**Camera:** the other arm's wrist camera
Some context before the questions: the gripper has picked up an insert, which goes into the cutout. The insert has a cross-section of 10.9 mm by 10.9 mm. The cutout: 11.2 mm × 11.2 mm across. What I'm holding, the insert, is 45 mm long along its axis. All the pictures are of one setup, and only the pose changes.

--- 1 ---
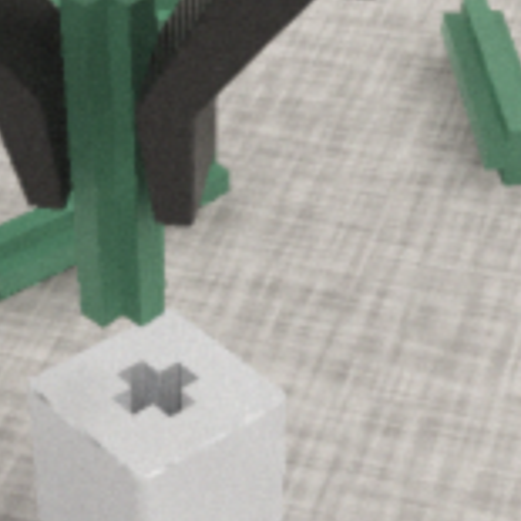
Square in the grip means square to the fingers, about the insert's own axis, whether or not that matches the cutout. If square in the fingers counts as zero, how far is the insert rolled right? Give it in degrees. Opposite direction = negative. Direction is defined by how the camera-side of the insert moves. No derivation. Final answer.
-31
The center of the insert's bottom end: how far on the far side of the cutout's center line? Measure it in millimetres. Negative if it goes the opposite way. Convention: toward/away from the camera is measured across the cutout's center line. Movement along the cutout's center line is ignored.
1.7
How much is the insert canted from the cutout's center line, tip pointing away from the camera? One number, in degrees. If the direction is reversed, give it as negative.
1
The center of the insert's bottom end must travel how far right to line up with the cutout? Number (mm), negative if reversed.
3.8
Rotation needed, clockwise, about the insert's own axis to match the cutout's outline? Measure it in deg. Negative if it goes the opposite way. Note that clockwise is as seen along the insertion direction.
5

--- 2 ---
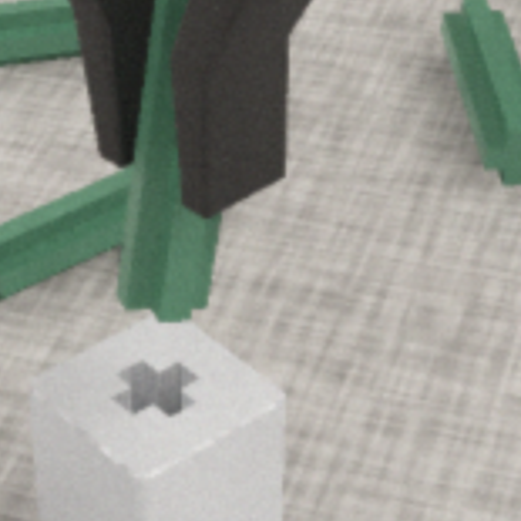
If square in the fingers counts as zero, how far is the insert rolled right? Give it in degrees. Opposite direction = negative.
-23
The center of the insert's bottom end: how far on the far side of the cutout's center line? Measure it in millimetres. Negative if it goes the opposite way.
2.1
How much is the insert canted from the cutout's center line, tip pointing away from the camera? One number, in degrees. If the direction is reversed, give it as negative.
-12
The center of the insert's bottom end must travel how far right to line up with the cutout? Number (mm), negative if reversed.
-1.0
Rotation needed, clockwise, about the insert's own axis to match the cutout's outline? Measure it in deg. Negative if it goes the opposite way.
-23

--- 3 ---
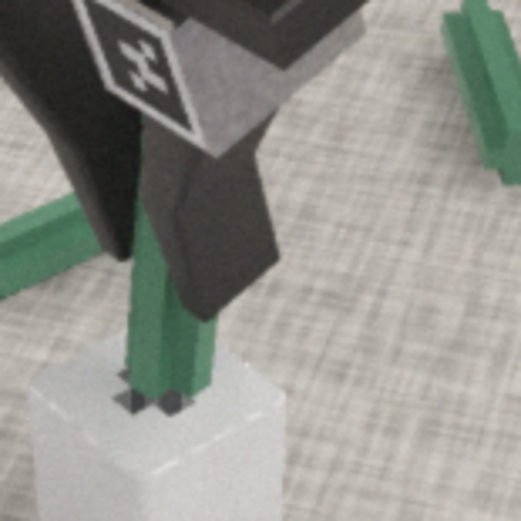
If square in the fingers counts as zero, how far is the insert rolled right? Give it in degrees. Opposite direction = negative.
14
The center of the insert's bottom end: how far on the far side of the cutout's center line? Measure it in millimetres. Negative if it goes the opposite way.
1.1
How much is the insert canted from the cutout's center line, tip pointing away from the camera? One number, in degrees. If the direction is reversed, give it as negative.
-4
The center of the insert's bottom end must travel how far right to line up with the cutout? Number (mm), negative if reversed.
-1.6
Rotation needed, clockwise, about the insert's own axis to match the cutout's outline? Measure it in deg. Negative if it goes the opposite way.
14

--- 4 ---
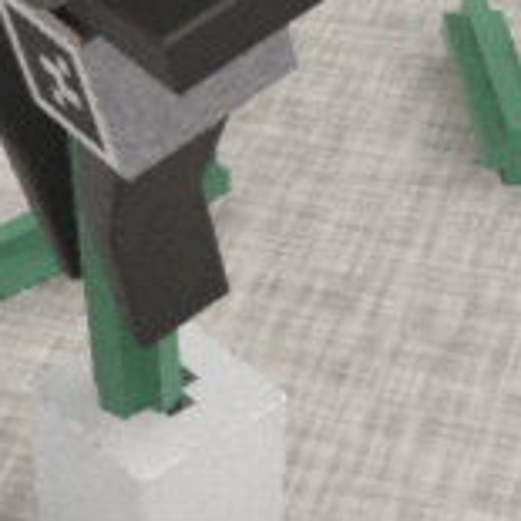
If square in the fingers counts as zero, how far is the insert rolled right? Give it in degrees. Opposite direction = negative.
22
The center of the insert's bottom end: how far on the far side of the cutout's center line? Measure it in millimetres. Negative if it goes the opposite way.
-1.8
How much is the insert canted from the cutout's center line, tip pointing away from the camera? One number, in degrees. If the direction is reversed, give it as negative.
3
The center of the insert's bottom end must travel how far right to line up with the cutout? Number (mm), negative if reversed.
2.4
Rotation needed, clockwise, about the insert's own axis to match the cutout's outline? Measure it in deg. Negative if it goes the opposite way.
16

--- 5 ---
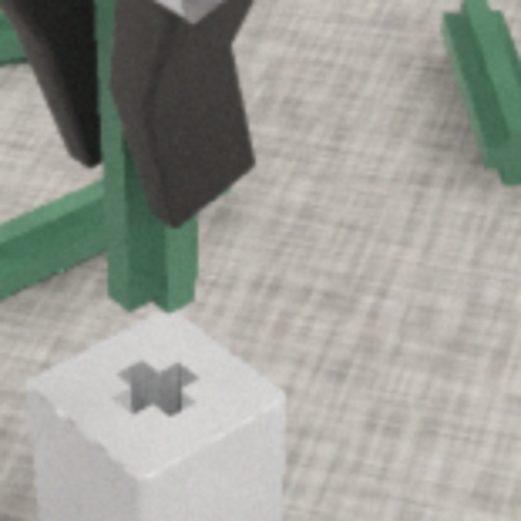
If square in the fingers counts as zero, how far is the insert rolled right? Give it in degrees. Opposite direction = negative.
0
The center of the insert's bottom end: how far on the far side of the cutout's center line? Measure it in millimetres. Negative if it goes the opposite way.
0.0
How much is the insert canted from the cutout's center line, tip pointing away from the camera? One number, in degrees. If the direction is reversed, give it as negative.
0
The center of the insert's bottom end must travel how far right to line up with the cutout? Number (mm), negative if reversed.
0.0
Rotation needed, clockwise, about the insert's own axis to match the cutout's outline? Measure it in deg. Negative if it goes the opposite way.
0

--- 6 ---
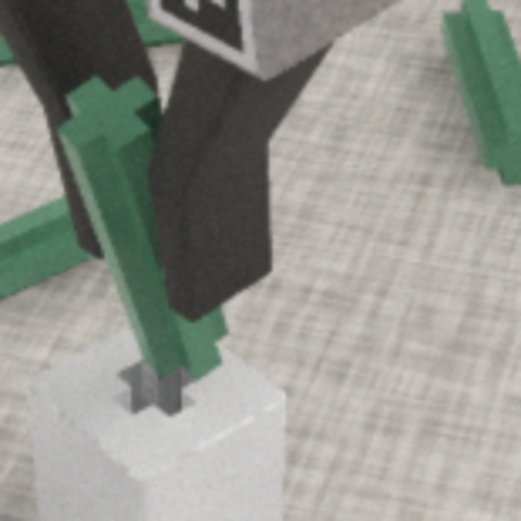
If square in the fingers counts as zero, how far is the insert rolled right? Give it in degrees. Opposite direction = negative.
-9
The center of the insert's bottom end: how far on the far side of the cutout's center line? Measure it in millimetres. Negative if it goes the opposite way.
2.9
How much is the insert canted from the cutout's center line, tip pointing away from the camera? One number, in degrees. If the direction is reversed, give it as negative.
15
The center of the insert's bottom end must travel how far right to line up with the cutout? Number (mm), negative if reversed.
-4.0
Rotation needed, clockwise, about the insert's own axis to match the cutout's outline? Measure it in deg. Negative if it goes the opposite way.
-7

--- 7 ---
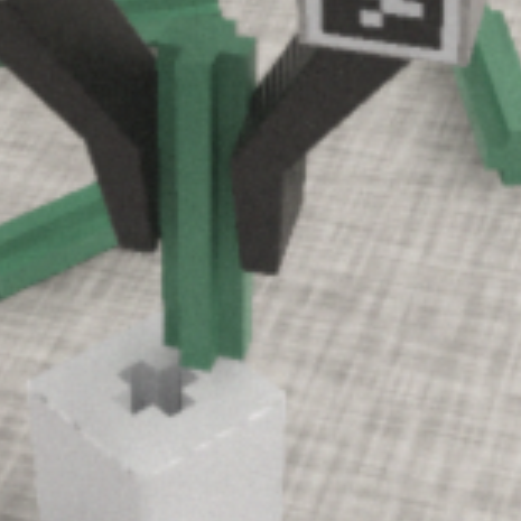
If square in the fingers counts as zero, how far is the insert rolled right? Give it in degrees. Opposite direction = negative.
0
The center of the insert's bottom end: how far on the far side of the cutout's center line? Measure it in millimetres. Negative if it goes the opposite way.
5.6
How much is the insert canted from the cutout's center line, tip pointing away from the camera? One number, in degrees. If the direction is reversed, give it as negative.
0
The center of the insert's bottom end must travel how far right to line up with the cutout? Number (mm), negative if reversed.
-6.8
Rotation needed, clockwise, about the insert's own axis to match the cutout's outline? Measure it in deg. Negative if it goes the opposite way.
33

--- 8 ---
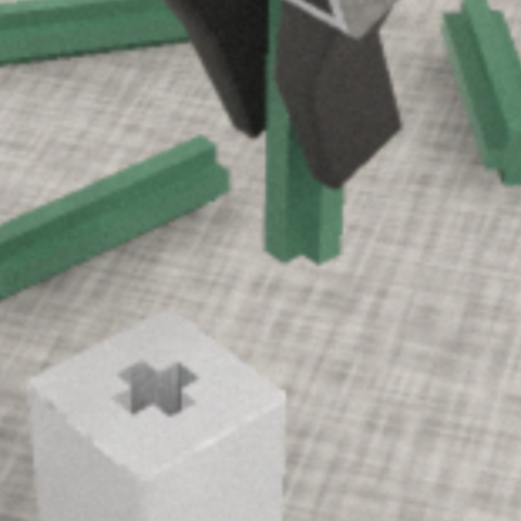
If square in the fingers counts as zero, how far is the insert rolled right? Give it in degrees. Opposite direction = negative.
0
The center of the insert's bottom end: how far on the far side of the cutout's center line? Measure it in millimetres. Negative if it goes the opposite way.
27.8
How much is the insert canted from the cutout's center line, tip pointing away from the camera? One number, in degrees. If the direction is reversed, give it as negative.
0
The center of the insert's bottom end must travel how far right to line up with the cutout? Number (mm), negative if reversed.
-19.5
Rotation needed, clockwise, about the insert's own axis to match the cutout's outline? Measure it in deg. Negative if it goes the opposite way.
0
